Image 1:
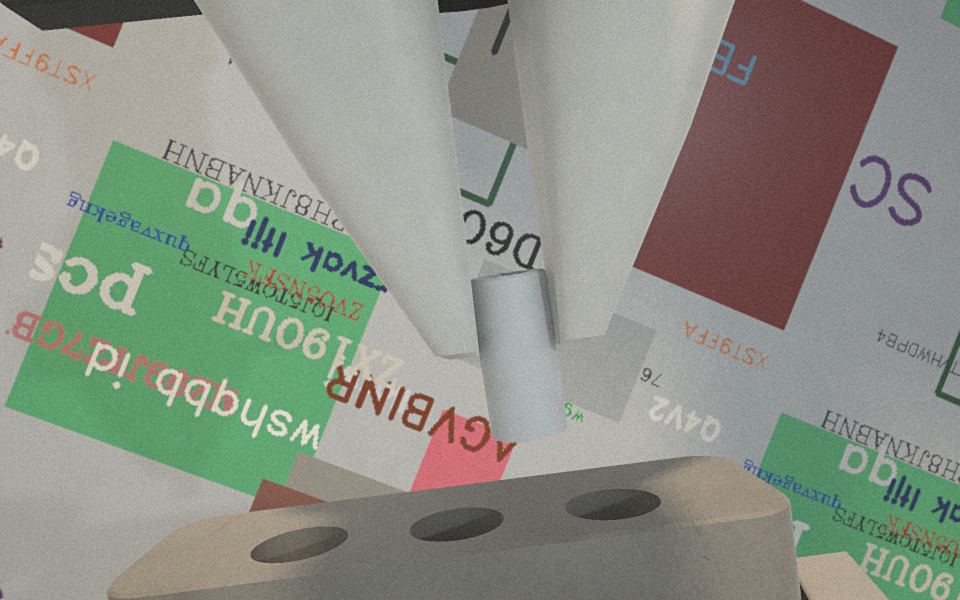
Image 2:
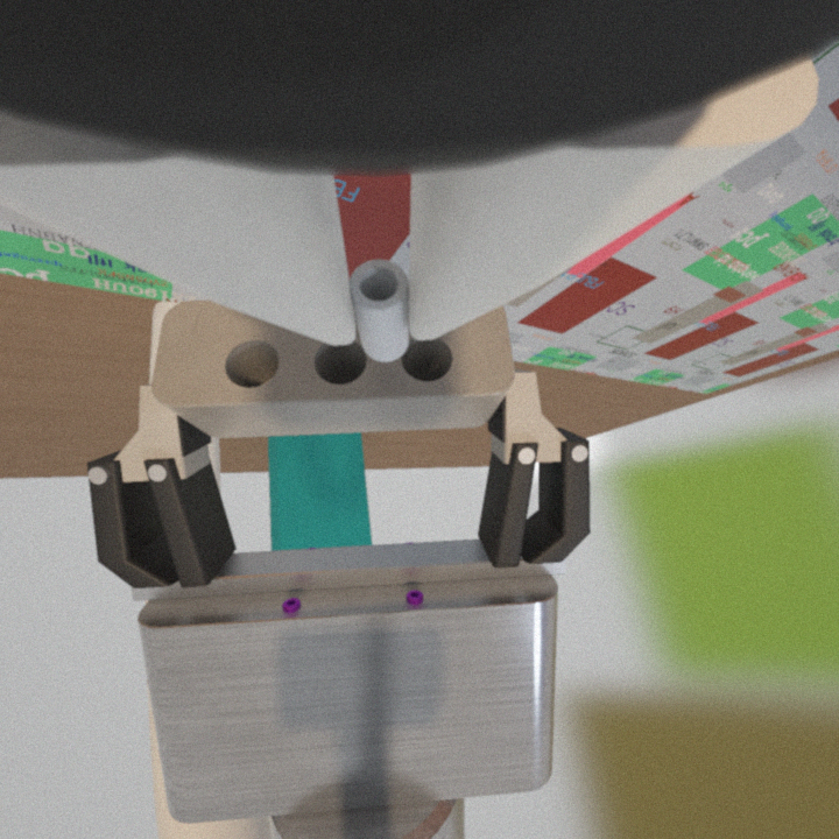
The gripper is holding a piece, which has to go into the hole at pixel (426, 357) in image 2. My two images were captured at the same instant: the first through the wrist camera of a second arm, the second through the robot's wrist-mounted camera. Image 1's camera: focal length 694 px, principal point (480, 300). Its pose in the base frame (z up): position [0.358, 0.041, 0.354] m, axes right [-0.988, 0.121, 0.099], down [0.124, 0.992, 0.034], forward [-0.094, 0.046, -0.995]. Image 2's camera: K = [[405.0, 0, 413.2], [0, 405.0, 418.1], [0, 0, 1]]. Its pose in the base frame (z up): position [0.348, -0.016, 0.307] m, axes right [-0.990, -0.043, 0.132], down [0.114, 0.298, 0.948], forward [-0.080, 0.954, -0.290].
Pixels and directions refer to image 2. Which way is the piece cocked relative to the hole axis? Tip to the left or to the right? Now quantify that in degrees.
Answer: Right, 1 degree
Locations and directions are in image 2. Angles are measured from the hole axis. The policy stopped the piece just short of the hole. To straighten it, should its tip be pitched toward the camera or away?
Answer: Its tip should be pitched toward the camera.
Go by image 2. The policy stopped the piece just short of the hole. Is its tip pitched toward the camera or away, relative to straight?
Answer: Its tip is pitched away from the camera.
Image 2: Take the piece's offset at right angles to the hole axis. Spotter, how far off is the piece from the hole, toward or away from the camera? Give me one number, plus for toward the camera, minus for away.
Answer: +2.4 mm
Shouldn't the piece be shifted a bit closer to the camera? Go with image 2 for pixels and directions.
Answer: No
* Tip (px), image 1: (529, 430)
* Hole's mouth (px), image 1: (612, 503)
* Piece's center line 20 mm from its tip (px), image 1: (507, 280)
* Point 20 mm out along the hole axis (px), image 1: (594, 355)
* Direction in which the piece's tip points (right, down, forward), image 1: [0.15, 0.99, 0.08]
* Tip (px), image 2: (385, 340)
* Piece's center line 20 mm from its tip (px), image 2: (379, 287)
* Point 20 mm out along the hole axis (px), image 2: (433, 311)
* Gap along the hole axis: 11.5 mm
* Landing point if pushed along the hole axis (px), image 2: (386, 364)
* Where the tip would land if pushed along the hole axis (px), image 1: (540, 516)
